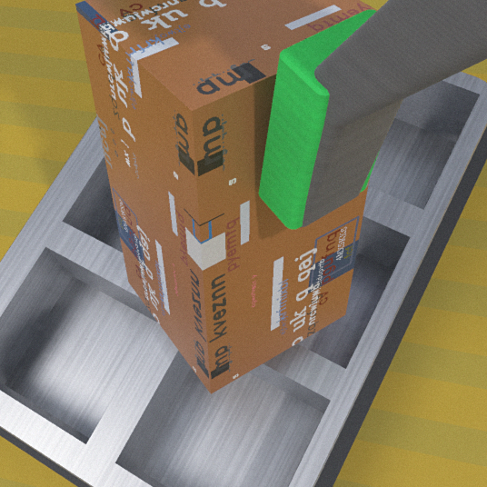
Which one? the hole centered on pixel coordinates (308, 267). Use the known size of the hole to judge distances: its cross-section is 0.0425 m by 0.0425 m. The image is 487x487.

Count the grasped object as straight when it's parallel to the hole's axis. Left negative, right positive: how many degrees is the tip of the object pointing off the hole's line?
-2.2°

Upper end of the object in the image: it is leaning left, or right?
right

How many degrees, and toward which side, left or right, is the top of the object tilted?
2.2 degrees, right

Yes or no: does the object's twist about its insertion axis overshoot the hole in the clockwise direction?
Yes

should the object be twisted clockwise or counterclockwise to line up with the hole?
counterclockwise

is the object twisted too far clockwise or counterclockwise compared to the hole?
clockwise

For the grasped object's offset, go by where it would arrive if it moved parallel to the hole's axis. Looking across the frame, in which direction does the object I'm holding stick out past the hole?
To the left.

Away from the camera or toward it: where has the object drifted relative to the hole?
Toward it

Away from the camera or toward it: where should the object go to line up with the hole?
Away from it

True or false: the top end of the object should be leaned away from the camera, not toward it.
False

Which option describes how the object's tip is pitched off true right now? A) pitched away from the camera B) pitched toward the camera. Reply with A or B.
B
